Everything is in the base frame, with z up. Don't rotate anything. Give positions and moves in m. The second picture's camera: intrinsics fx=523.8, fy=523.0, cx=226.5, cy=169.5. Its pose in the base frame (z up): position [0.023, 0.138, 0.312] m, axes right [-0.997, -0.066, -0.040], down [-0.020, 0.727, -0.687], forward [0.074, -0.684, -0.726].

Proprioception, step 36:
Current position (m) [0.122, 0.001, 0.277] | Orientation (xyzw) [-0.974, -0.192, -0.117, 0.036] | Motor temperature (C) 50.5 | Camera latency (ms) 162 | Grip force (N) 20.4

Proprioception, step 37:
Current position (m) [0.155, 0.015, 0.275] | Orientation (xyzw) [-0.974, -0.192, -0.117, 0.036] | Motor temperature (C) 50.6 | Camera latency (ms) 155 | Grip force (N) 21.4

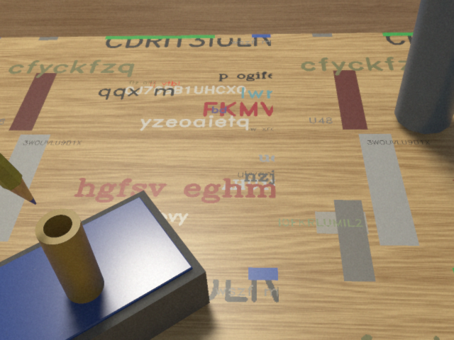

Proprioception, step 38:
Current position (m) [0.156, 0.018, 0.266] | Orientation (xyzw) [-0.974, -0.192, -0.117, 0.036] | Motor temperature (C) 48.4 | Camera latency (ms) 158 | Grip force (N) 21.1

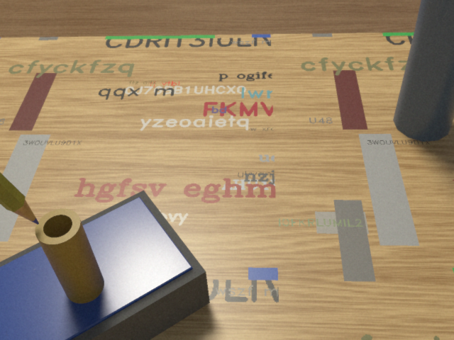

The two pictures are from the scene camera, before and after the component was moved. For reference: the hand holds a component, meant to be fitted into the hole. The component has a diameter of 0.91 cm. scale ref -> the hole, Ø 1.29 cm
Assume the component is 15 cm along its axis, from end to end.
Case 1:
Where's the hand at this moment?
[0.156, 0.018, 0.266]

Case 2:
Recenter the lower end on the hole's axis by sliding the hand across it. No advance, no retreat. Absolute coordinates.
[0.148, 0.017, 0.266]

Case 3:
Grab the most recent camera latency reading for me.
158 ms

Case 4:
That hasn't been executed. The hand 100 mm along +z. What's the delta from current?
[0.000, 0.000, 0.100]

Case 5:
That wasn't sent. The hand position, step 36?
[0.122, 0.001, 0.277]
